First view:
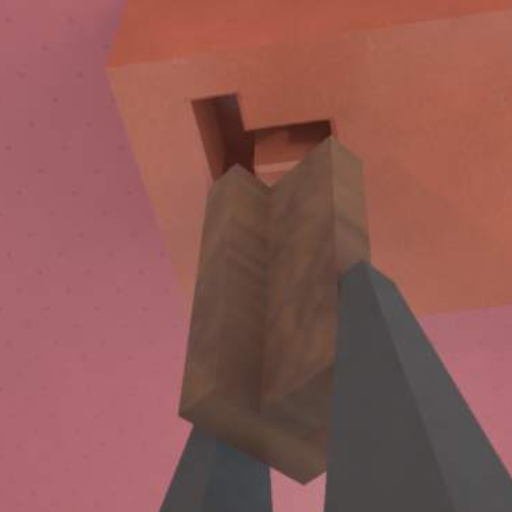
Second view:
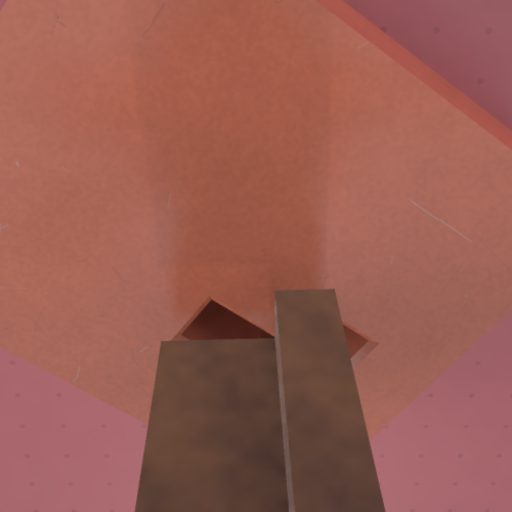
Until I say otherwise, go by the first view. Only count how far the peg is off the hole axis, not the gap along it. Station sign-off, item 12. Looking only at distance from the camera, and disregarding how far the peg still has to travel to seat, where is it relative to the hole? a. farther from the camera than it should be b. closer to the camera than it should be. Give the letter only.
a

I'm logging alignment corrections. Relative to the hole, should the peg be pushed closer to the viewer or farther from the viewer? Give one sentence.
It should be pushed closer to the viewer.

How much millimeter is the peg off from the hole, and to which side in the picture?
6 mm to the right

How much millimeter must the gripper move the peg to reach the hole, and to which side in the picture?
6 mm to the left

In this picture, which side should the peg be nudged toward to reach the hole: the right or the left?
It should be nudged toward the left.

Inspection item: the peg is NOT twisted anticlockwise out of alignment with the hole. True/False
False

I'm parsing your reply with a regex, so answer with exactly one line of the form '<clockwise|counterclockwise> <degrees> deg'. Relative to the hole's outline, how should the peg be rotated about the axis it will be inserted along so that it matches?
clockwise 38 deg

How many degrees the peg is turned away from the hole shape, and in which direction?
38° counterclockwise
